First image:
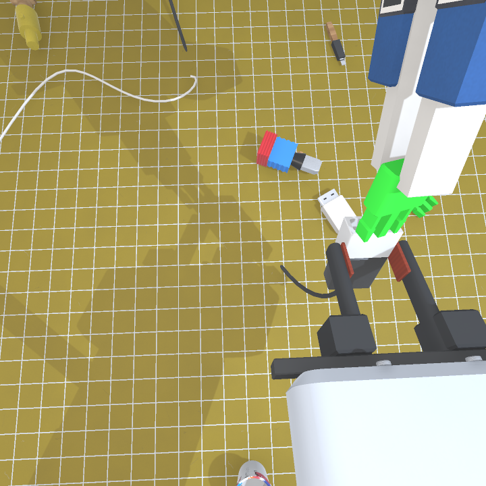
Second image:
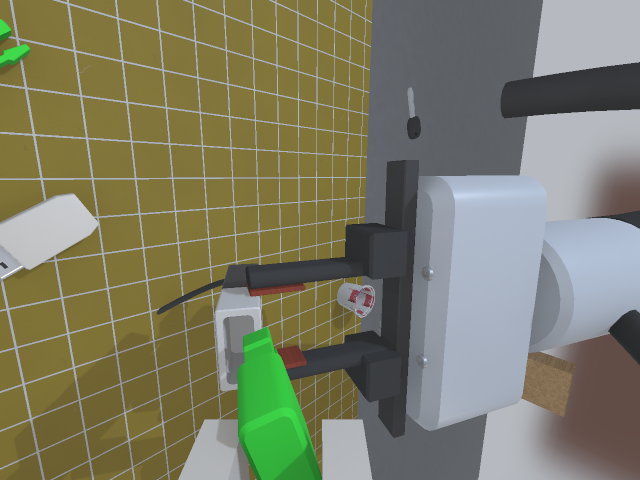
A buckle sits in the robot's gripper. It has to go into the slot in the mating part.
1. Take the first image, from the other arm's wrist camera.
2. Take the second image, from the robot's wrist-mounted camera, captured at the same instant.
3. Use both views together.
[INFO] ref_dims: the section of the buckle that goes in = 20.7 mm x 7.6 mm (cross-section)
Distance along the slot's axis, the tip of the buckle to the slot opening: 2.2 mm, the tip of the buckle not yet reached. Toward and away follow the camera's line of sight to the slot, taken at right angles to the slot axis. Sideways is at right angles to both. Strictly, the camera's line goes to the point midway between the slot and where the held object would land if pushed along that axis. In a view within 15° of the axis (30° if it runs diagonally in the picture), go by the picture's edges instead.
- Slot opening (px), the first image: (373, 224)
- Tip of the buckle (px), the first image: (376, 231)
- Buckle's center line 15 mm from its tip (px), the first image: (389, 209)
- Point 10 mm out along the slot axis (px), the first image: (380, 209)
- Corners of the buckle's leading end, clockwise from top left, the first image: (354, 230), (387, 221), (397, 232), (364, 242)
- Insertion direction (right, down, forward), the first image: [0.00, 0.67, 0.74]
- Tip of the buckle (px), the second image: (265, 358)
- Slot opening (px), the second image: (240, 350)
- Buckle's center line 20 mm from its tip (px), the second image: (273, 403)
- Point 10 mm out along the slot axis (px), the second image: (238, 370)
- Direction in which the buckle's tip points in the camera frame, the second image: [-0.26, -0.19, 0.95]
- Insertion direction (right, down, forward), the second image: [-0.20, -0.19, 0.96]
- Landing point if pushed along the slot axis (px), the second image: (265, 353)
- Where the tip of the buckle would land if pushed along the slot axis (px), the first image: (374, 234)

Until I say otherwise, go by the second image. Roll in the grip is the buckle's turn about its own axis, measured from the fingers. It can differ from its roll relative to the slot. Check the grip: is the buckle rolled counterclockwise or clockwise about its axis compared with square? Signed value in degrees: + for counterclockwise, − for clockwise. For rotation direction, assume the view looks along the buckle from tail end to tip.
+17

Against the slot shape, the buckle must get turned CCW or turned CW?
CW

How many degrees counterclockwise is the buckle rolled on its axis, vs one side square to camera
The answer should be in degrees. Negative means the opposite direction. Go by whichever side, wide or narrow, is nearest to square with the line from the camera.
+10

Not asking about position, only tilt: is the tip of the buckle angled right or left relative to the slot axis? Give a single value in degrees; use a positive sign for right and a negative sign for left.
-4

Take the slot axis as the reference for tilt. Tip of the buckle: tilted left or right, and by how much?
Left by 4°

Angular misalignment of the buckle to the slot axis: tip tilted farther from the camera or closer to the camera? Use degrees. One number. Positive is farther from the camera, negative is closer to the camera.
0

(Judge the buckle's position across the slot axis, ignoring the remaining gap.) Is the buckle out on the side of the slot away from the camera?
Yes

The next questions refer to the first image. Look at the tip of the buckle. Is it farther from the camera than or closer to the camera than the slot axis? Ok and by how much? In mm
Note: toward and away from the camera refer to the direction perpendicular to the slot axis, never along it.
7.2 mm closer
